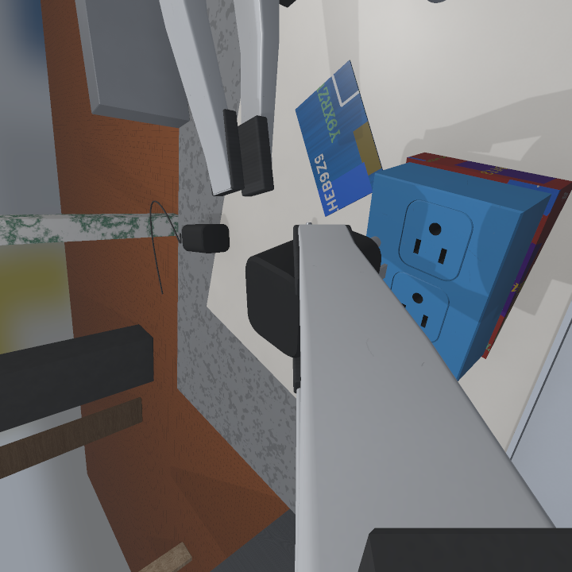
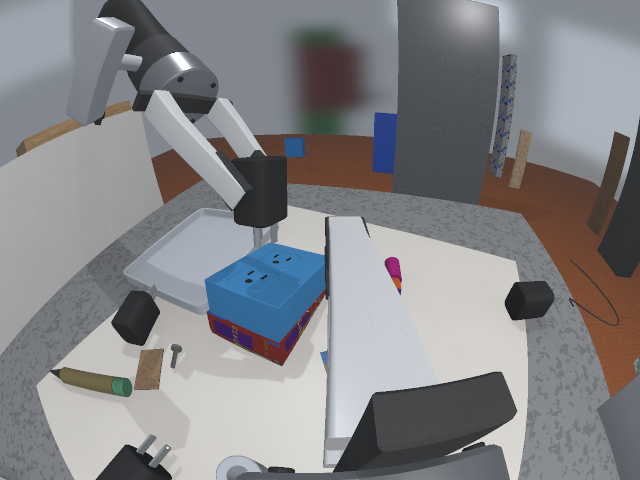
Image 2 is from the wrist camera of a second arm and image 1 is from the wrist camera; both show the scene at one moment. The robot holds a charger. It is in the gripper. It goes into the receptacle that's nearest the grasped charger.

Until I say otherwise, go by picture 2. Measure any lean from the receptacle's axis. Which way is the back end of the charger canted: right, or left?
It's canted left.

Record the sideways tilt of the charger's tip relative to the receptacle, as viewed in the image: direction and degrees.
Right, 2°

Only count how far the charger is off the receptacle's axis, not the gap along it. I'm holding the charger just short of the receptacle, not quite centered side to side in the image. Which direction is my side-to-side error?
Rightward.

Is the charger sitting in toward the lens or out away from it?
in

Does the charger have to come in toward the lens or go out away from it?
out

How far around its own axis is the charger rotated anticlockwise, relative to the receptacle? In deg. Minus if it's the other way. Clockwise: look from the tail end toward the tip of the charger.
0
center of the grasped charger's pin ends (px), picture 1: (374, 254)
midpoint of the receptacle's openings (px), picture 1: (432, 241)
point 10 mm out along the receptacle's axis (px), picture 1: (420, 247)
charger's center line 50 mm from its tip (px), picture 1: (288, 299)
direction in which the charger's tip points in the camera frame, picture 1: [0.73, -0.36, 0.58]
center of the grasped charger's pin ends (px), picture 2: (262, 243)
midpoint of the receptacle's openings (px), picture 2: (253, 277)
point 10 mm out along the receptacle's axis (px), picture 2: (252, 265)
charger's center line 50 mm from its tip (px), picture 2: (259, 170)
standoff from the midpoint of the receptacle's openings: 30 mm
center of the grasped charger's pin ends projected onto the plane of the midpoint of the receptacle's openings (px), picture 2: (263, 281)
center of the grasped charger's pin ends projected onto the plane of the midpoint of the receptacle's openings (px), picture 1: (413, 234)

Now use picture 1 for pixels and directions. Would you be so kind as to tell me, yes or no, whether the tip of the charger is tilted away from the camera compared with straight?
Yes

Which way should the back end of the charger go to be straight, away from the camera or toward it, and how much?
Away from the camera, 2 degrees.
